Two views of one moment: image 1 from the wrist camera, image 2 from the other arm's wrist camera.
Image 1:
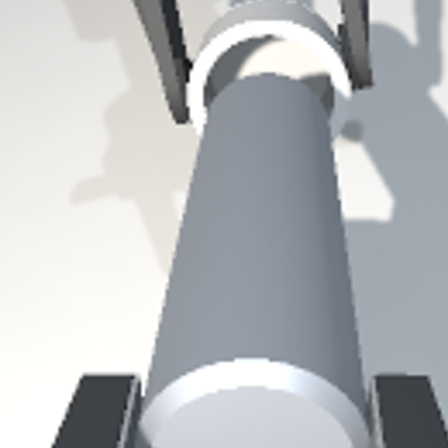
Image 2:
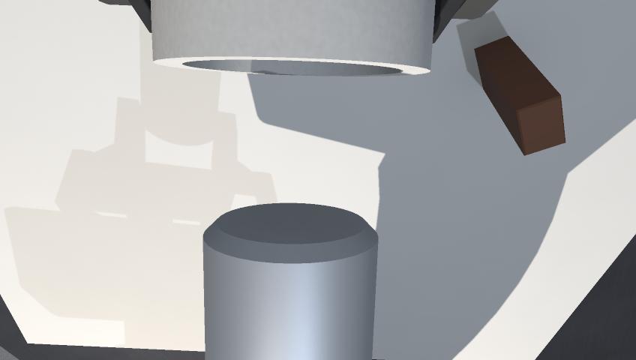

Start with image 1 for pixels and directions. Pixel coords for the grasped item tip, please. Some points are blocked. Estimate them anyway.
(267, 129)

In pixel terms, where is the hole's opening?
(268, 97)

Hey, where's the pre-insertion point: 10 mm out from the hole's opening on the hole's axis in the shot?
(268, 110)

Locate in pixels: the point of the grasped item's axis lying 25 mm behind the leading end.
(265, 170)

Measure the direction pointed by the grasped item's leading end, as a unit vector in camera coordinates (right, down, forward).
[0.01, -0.64, 0.76]

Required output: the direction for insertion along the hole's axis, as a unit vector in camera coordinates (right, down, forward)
[0.01, -0.64, 0.76]

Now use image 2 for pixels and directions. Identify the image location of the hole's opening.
(294, 69)

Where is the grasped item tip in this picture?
(292, 220)

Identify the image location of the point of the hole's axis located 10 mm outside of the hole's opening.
(293, 135)

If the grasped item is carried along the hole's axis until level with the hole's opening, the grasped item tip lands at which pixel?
(294, 69)

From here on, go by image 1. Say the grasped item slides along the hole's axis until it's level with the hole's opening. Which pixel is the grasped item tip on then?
(268, 97)
